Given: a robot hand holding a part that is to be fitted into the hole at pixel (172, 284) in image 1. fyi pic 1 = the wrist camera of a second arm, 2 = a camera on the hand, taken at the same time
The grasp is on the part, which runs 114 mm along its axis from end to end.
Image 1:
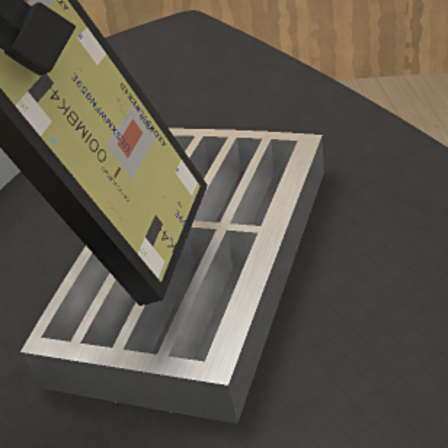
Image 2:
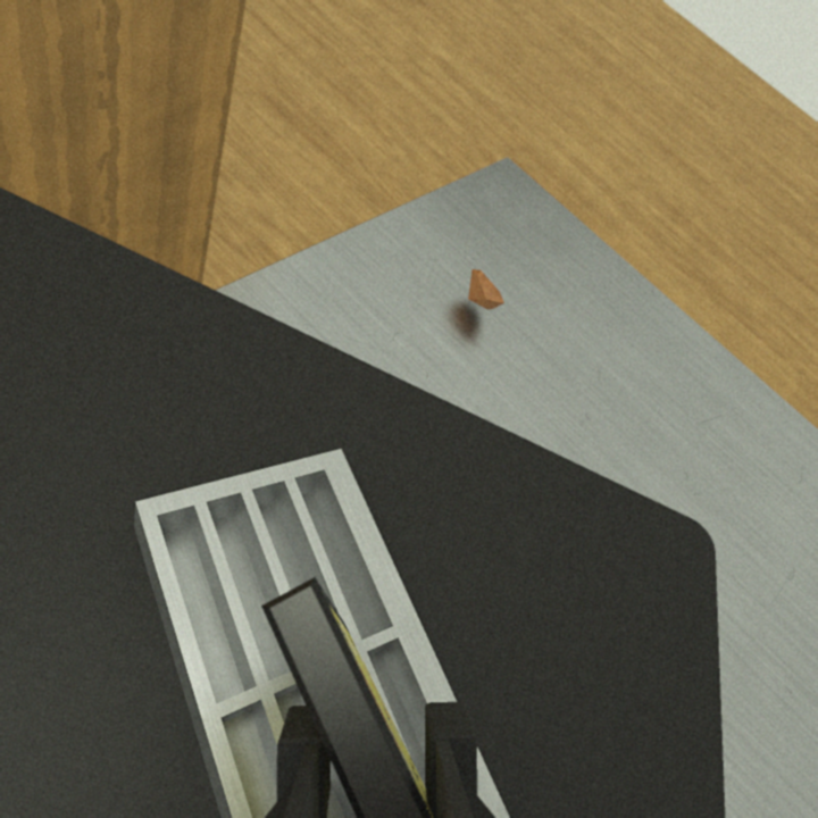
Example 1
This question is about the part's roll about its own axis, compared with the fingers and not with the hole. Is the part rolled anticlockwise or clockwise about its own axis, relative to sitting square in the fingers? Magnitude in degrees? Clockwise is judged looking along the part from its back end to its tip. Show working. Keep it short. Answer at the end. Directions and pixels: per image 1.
Across its tip, its midline runs from (169, 245) to (185, 240)
Square in the fingers, that would run from (171, 241) to (183, 243)
So it's rolled about 28° anticlockwise
Answer: anticlockwise, 28°
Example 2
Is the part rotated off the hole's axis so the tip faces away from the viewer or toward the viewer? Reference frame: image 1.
toward
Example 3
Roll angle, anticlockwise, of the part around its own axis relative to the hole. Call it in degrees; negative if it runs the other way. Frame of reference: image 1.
4
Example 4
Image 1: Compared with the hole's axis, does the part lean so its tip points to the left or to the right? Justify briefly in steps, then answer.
Tip at (177, 242)
50 mm back along its center line: (100, 143)
If it were straight, that would be at (149, 130)
The difference has a component of 51.1 px to the left
At about 3.0 px/mm, that's 51.1 / 3.0 = 17.0 mm
Its back end leans asin(17.0 / 50) = 20° that way, so its tip points to the right
Answer: right
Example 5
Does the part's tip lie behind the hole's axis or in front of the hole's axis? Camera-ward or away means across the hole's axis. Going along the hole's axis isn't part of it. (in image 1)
behind
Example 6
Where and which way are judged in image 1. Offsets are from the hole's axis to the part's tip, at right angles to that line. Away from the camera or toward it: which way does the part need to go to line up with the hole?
toward
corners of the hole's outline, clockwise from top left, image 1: (186, 226), (216, 229), (157, 354), (122, 349)
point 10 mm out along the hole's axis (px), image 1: (167, 265)
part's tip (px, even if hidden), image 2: (375, 723)
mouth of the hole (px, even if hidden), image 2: (379, 763)
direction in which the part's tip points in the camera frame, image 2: [-0.04, 0.38, 0.92]
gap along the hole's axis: 11.0 mm
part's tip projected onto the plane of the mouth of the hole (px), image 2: (365, 728)
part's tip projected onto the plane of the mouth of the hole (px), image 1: (183, 264)
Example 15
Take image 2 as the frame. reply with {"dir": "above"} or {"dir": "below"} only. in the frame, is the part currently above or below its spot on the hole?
{"dir": "above"}
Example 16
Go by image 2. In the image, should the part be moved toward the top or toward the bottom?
Bottom
